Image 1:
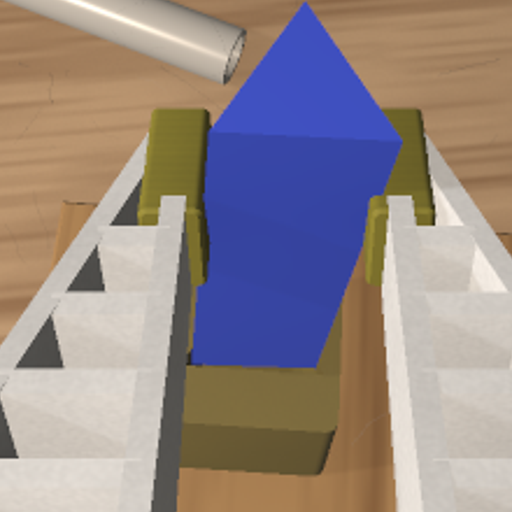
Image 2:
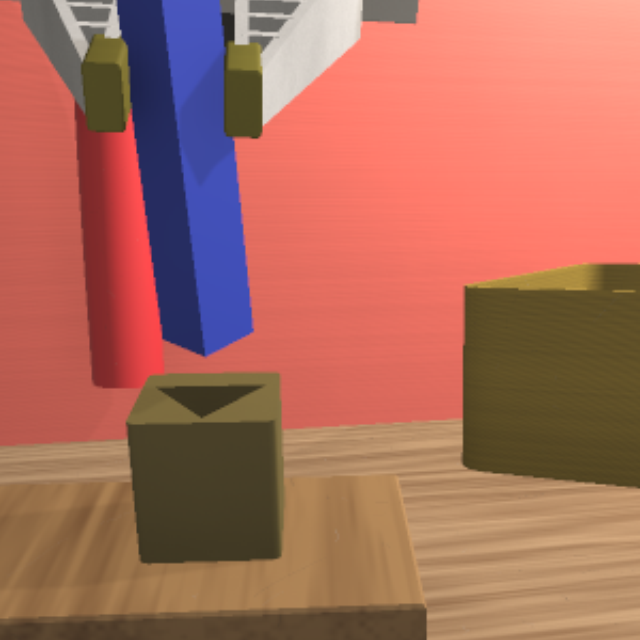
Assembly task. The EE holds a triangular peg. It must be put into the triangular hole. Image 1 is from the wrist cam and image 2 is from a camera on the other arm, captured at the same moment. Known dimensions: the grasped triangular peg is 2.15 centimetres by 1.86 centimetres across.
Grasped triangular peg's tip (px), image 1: (254, 332)
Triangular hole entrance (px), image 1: (255, 330)
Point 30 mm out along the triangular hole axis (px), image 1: (259, 265)
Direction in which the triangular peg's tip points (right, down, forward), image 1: [-0.10, 0.49, 0.87]
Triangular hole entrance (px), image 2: (208, 396)
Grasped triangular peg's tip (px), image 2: (207, 342)
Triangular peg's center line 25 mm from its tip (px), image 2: (194, 233)
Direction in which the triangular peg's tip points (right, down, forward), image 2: [0.05, 0.93, 0.37]
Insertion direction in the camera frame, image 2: [0.00, 0.93, 0.36]
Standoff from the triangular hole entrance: 11.5 mm
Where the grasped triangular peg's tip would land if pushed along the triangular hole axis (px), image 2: (210, 389)
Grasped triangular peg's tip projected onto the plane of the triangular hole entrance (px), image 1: (253, 353)
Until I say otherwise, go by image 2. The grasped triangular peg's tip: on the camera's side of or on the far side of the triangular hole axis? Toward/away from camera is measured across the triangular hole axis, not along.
Far side
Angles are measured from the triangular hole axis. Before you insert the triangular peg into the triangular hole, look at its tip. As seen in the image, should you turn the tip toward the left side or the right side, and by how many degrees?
The left side, 3 degrees
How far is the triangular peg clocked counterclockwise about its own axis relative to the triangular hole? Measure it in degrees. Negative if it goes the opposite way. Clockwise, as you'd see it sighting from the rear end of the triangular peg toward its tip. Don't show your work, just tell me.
3
